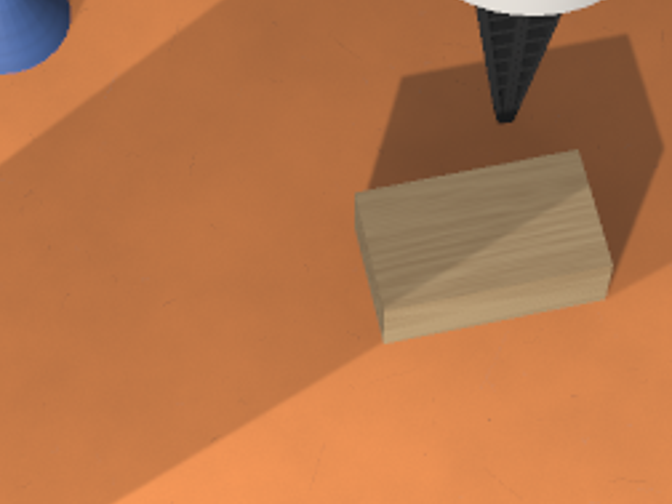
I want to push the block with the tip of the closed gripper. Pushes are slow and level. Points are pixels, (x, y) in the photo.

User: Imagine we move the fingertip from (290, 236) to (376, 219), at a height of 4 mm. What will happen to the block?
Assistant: It slides, and turns clockwise by about 5° (seen from above).
